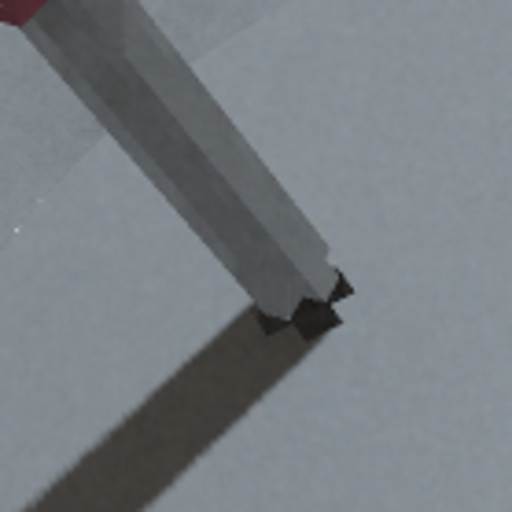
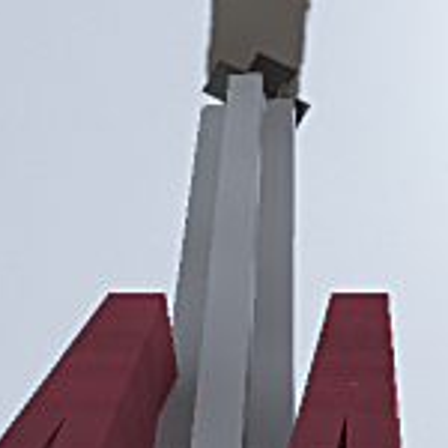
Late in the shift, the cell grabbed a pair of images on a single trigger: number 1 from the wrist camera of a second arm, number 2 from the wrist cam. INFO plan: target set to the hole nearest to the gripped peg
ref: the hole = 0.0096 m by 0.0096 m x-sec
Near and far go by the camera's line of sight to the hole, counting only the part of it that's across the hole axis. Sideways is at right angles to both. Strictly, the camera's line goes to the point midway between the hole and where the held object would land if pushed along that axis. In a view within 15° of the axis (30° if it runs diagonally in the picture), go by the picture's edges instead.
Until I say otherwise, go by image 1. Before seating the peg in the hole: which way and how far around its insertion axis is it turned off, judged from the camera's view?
counterclockwise 31°
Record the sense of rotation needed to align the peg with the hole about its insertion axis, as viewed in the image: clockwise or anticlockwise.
clockwise
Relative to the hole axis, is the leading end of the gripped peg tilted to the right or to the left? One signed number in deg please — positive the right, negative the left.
16
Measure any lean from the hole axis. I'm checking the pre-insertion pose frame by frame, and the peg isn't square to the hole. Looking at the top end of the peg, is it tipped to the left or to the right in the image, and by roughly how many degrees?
To the left, about 16°
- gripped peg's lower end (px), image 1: (297,281)
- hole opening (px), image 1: (302,300)
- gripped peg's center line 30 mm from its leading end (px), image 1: (140,89)
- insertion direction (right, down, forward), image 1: [0.02, 0.59, 0.81]
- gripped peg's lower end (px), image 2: (249,116)
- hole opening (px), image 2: (256,98)
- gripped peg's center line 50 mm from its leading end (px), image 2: (230,396)
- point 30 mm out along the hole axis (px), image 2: (177,300)
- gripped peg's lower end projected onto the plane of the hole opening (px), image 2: (255,99)
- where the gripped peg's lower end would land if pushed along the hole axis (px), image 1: (303,300)
